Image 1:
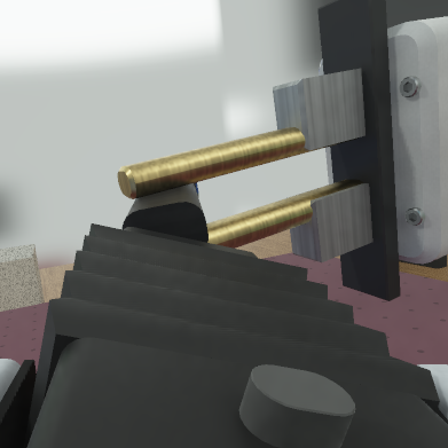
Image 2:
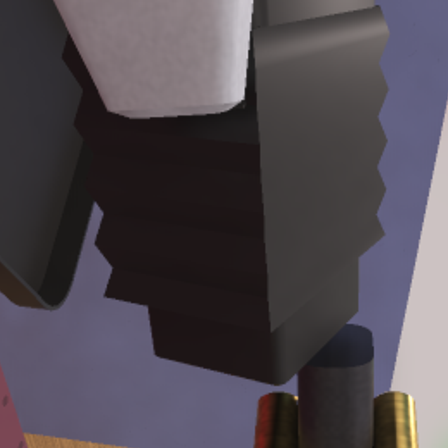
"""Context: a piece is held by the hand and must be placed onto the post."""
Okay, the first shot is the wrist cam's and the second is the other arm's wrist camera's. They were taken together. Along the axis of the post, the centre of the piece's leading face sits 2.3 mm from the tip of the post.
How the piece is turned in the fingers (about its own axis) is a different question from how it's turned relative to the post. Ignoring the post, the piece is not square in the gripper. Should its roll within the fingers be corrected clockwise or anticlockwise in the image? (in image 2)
Anticlockwise
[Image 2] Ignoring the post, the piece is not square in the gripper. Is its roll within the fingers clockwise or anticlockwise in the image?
Clockwise
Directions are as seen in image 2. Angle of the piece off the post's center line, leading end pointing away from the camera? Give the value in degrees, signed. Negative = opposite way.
+5
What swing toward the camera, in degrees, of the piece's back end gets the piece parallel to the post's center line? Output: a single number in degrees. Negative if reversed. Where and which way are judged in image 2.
-5
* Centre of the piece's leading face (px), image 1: (178, 290)
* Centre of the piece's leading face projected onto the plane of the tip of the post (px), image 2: (262, 345)
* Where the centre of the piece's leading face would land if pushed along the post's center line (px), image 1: (178, 285)
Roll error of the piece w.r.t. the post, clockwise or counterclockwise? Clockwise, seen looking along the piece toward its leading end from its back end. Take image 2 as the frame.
Clockwise
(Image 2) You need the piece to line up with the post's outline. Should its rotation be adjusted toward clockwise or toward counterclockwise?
It should be adjusted toward counterclockwise.
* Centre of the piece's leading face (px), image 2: (262, 331)
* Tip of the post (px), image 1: (165, 234)
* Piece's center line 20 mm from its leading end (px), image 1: (191, 344)
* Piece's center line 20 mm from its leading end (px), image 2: (253, 199)
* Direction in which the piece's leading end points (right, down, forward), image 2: [0.00, 0.88, 0.48]
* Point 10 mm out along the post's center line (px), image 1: (163, 250)
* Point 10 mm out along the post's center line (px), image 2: (335, 280)
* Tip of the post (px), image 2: (335, 344)
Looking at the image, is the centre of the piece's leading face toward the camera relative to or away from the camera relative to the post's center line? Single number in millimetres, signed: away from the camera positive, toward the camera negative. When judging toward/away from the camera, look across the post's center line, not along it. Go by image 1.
+10.4
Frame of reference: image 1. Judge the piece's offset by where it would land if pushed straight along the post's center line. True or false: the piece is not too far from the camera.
False
